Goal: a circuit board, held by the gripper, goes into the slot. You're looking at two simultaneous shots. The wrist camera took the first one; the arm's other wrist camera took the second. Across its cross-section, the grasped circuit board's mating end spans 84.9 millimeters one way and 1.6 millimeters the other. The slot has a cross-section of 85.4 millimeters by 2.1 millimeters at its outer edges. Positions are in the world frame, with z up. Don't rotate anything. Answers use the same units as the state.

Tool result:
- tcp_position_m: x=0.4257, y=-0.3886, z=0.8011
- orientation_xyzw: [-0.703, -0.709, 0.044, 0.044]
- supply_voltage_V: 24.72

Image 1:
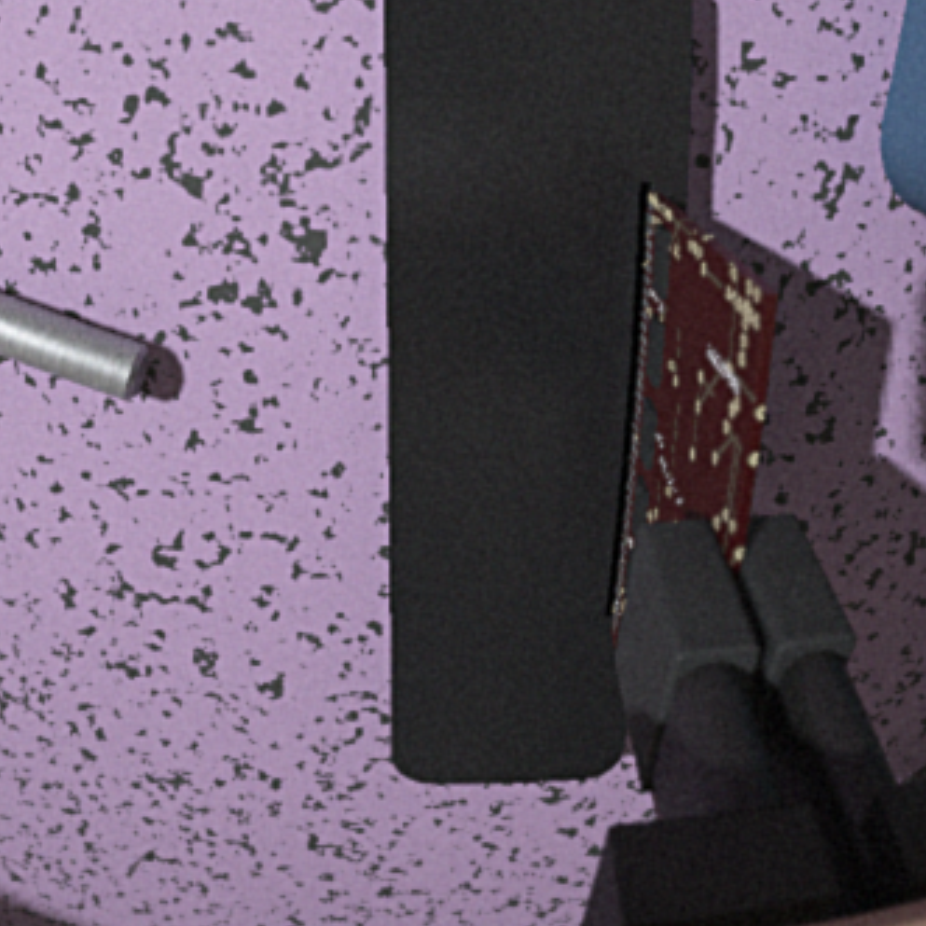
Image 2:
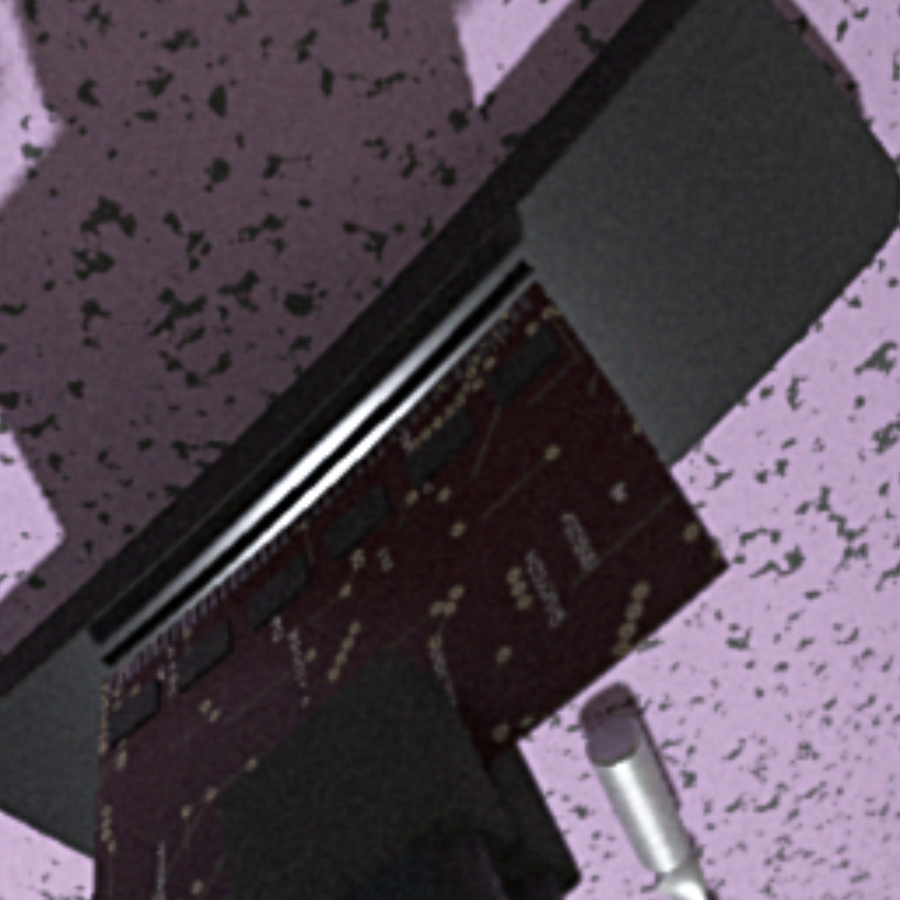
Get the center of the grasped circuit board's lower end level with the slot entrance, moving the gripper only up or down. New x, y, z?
x=0.4257, y=-0.3886, z=0.7961
